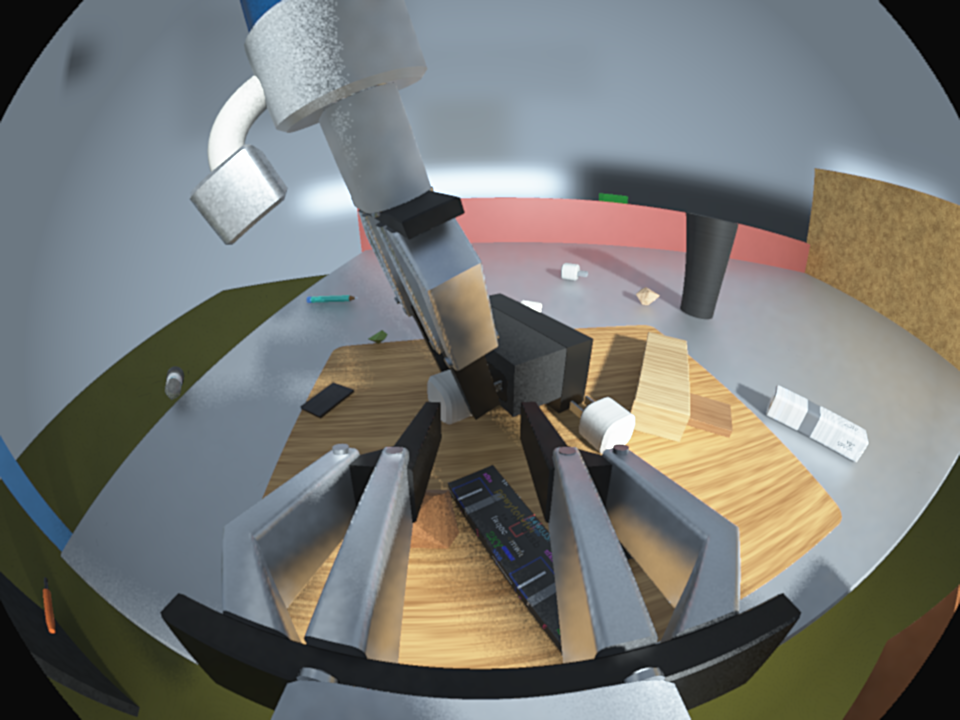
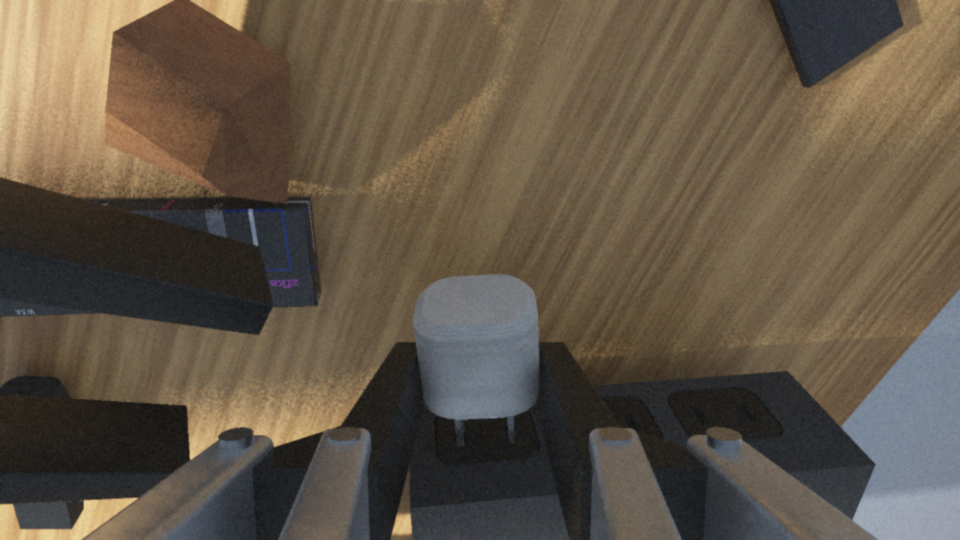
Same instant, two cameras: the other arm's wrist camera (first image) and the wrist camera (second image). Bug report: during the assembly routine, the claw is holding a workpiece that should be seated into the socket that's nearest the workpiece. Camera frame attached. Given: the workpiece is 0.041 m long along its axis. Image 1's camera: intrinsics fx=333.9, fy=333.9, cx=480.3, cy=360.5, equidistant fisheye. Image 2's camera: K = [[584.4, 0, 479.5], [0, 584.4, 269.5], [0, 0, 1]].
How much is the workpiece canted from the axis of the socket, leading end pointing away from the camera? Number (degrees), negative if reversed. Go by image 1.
3.5
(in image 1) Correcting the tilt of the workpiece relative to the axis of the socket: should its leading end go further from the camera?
no
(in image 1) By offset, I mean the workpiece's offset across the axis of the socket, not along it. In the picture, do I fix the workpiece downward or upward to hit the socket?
Fix it downward in the picture.
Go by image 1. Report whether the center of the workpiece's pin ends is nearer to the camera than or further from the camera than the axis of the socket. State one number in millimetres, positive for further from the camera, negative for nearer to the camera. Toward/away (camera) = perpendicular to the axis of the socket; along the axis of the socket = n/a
-1.2
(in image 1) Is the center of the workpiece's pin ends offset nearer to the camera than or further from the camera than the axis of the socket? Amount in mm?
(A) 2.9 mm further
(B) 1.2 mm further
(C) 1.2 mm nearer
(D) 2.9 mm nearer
C
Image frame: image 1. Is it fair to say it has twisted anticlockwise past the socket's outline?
No
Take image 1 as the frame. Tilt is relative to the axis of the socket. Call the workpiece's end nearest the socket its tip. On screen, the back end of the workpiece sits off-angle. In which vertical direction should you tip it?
Up
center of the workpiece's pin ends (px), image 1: [495, 379]
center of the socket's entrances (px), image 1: [495, 381]
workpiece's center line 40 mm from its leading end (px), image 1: [438, 401]
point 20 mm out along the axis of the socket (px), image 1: [467, 391]
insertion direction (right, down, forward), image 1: [0.86, -0.27, 0.43]
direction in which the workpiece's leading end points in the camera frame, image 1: [0.83, -0.28, 0.49]
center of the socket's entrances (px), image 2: [485, 433]
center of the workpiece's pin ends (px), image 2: [486, 436]
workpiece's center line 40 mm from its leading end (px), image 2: [474, 302]
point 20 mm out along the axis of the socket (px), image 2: [485, 370]
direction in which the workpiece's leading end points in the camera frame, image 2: [0.07, 0.87, 0.48]
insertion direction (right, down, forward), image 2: [0.00, 0.89, 0.46]
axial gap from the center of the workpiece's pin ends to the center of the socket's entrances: 0.6 mm
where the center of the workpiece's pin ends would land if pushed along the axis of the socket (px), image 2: [486, 438]
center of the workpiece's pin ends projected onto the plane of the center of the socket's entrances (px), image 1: [496, 379]
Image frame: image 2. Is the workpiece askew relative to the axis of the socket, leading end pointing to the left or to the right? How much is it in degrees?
right, 3.6°
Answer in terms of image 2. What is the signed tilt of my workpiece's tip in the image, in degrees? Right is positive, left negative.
3.6°
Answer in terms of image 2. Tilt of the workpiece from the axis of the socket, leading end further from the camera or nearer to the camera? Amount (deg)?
further, 1.3°
